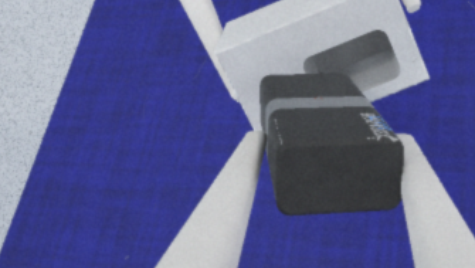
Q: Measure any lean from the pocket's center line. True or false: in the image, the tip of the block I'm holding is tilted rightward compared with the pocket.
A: False

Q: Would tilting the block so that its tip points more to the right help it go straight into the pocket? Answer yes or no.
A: yes

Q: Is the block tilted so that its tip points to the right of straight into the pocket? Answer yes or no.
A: no

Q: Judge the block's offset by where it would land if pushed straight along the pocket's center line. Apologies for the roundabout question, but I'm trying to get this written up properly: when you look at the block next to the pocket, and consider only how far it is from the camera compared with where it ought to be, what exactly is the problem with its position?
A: It's too far from the camera

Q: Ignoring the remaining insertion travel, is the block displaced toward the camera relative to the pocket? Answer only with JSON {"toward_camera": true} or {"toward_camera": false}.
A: {"toward_camera": false}

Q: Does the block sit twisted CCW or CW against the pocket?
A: It sits twisted 24.3° CW.

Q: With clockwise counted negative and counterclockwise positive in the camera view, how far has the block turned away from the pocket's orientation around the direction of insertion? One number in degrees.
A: -24.3°

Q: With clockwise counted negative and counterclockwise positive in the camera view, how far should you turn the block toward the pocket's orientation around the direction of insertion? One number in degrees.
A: +24.3°

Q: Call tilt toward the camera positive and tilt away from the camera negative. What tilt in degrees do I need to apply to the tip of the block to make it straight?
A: +7.3°

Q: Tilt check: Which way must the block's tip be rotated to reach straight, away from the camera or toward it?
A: The tip must be rotated 7.3° toward the camera.

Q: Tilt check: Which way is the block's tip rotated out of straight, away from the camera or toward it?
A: The tip is rotated 7.3° away from the camera.

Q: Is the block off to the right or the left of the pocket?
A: It's off to the left.

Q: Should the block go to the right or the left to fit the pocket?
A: It should go to the right.

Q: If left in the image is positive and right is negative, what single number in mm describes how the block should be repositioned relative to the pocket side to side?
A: -12 mm
